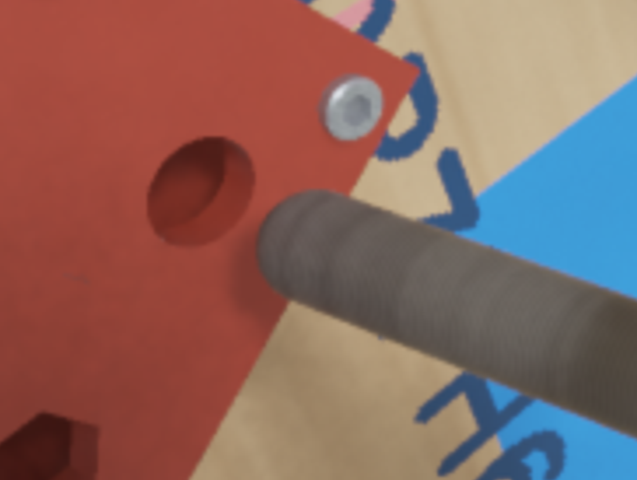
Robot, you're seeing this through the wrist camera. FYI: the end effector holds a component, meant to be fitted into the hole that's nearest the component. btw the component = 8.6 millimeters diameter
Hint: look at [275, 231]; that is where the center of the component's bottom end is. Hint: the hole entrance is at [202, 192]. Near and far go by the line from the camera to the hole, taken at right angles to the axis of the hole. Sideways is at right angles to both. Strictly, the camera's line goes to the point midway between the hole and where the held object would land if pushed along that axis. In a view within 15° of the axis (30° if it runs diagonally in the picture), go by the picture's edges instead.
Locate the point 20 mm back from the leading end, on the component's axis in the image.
[477, 307]
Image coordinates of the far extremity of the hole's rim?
[241, 217]
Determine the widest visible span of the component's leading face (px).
53
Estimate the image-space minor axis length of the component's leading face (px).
36
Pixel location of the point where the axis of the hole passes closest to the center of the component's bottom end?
[255, 225]
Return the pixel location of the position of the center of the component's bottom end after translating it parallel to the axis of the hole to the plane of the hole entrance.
[222, 198]
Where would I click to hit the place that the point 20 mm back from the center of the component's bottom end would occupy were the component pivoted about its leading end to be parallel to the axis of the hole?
[438, 333]
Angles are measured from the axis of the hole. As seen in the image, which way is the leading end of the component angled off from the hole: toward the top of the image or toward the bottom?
bottom
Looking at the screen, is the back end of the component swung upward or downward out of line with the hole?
upward
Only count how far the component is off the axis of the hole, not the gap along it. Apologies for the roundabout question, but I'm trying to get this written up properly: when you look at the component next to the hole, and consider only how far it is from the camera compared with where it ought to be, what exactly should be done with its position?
Move it closer to the camera
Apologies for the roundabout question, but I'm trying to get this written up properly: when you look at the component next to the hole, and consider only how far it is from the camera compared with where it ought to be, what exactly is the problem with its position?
It's too far from the camera
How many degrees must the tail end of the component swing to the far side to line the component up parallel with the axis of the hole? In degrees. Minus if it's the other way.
-6
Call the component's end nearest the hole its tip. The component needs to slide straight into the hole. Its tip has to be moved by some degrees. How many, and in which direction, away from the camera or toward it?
6 degrees, away from the camera.
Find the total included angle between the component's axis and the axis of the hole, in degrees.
10
